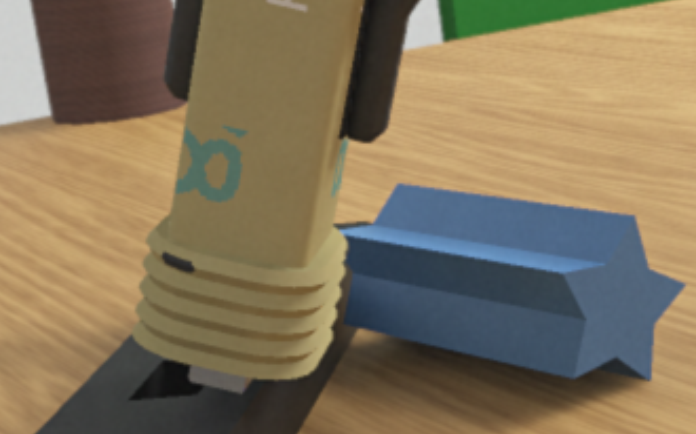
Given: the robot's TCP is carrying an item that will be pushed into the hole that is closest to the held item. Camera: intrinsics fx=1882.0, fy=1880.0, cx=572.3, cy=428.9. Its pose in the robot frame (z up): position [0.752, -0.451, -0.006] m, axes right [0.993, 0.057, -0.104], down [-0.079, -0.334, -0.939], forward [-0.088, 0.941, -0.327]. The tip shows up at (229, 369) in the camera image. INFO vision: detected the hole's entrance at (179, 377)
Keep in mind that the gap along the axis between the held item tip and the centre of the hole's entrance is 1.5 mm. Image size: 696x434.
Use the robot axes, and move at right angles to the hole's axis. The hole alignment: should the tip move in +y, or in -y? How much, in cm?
+y, 0.32 cm
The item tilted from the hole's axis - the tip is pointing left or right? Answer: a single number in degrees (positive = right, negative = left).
-18
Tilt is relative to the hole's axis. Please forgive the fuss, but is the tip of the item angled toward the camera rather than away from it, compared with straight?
No
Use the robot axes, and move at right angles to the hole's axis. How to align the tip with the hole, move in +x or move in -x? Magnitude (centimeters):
-x, 0.86 cm
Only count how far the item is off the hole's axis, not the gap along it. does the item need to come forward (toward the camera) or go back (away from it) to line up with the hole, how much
back, 5.5 mm
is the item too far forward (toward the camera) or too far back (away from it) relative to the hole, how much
too far forward, 5.5 mm
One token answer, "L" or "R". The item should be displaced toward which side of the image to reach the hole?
L
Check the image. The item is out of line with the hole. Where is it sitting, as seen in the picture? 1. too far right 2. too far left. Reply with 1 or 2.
1
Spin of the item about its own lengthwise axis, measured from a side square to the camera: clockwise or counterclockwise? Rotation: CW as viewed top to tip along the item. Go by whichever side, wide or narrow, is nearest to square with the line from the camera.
clockwise
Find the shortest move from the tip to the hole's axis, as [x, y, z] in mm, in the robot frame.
[-8.6, 3.2, 0.0]
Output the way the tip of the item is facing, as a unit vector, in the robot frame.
[-0.32, 0.01, -0.95]
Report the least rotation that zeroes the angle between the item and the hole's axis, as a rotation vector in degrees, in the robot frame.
[-1, -19, 0]
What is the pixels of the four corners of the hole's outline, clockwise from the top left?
(162, 360), (228, 355), (197, 395), (127, 400)
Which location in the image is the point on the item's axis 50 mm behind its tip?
(286, 34)
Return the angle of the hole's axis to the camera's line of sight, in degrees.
74°
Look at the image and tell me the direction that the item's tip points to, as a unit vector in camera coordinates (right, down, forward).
[-0.22, 0.91, 0.35]
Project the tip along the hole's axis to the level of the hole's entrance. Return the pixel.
(230, 379)
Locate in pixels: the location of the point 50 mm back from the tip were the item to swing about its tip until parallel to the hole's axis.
(169, 25)
